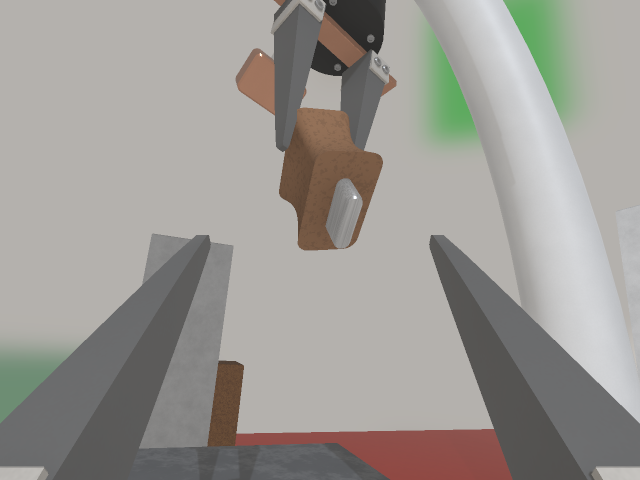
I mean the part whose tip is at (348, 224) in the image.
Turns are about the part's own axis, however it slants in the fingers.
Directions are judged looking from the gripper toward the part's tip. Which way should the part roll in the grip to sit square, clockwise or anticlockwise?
anticlockwise

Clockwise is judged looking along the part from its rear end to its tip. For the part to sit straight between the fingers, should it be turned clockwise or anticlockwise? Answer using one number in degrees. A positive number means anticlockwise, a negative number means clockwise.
+29

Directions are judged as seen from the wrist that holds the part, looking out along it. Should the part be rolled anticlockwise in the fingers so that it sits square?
yes
